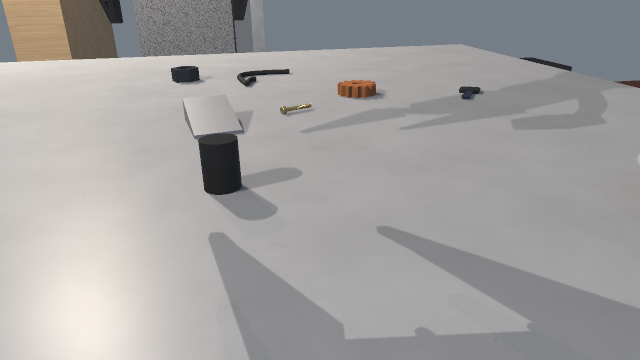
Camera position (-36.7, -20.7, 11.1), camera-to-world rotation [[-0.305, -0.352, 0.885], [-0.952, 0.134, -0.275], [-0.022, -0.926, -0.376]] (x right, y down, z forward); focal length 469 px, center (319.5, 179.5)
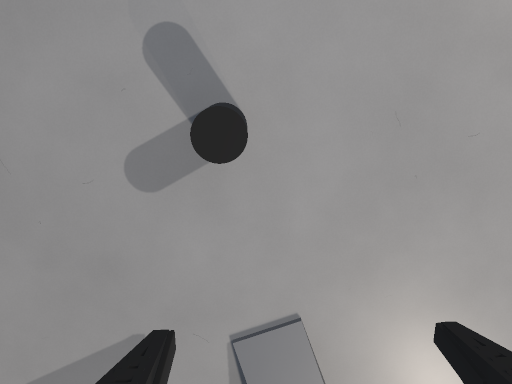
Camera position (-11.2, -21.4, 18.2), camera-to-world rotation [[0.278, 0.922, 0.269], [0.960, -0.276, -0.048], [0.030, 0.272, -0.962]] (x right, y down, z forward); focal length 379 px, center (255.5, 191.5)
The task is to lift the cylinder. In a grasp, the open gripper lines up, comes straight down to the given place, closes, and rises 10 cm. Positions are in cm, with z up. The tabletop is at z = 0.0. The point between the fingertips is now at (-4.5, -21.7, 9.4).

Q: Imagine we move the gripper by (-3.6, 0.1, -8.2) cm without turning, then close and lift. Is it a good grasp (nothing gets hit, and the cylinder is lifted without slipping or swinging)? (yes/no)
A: no

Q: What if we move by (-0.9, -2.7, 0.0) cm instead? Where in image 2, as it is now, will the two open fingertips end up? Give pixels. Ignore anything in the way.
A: (67, 339) and (330, 331)
